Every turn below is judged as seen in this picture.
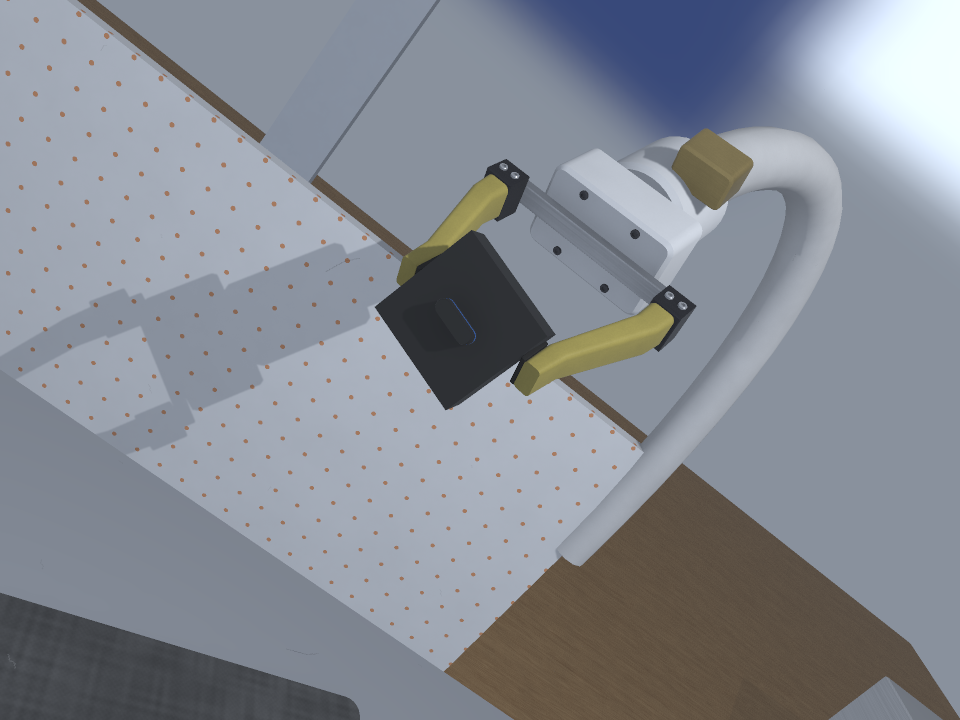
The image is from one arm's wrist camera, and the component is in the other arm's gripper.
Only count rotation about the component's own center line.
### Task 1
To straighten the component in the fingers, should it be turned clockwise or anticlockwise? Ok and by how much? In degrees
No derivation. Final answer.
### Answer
16° anticlockwise

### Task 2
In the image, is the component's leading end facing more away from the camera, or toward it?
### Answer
Toward
